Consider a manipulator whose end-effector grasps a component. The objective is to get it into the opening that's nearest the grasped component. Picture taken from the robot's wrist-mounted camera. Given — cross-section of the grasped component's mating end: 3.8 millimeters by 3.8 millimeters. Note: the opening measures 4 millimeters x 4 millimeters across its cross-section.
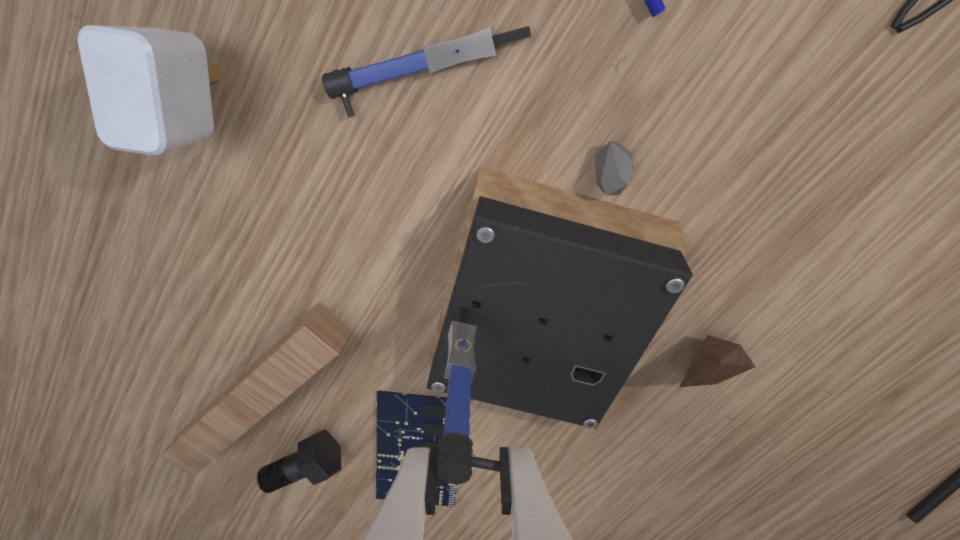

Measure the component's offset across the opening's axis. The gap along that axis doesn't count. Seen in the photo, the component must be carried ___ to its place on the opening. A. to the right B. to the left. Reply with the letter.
A
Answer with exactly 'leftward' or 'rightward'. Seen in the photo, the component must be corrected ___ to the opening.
rightward
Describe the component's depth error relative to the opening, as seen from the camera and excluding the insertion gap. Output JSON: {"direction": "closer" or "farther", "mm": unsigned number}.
{"direction": "farther", "mm": 4}
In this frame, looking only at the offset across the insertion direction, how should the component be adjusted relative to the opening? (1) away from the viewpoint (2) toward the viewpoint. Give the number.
2
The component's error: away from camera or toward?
Away from the camera.
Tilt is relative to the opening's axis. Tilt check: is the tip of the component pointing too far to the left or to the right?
left
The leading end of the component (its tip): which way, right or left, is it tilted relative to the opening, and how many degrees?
Left, 4°
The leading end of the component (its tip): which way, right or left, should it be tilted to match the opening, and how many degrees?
Right, 4°
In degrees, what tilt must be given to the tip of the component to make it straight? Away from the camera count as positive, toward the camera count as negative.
-7°
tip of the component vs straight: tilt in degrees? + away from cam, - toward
+7°
